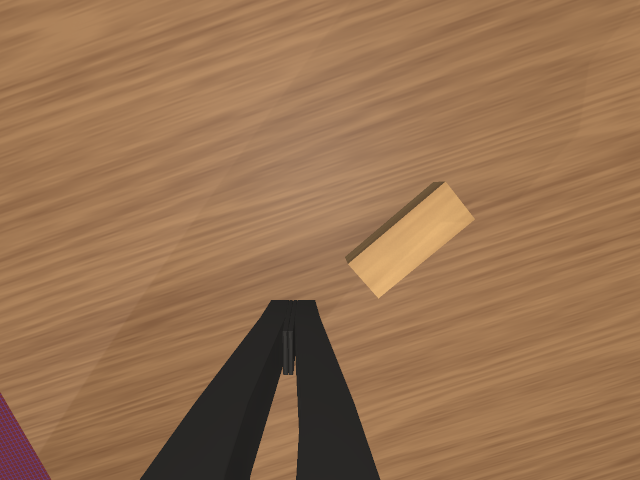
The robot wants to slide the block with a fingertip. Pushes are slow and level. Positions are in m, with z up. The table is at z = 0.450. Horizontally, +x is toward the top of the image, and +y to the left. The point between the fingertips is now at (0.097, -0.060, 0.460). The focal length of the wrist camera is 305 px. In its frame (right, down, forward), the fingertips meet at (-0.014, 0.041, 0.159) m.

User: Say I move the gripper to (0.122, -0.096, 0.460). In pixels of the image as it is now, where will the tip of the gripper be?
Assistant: (364, 270)

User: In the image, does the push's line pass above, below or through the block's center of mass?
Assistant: Through it

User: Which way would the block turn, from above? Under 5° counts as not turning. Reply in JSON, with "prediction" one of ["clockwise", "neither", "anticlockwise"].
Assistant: {"prediction": "neither"}
